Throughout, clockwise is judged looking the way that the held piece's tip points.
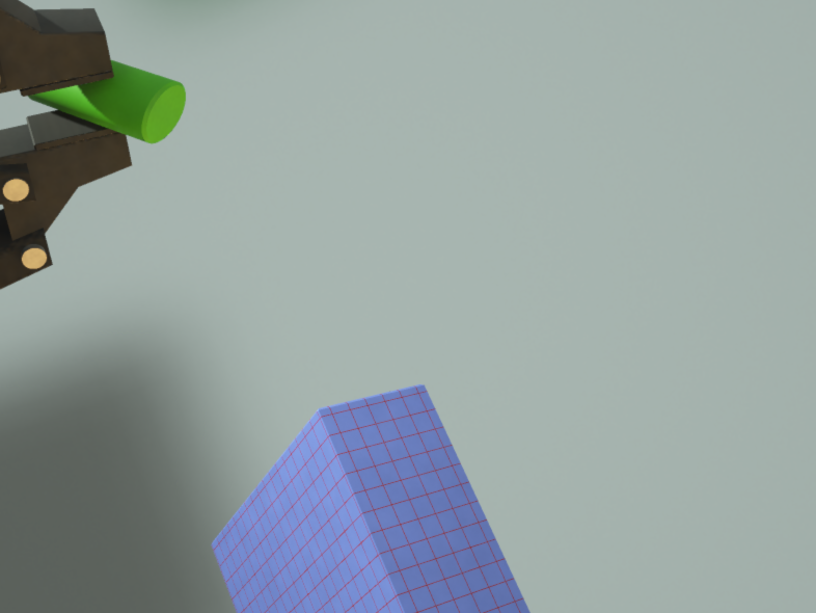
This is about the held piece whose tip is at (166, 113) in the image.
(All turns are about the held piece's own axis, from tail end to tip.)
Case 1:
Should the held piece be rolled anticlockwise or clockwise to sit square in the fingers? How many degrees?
Anticlockwise, 31°
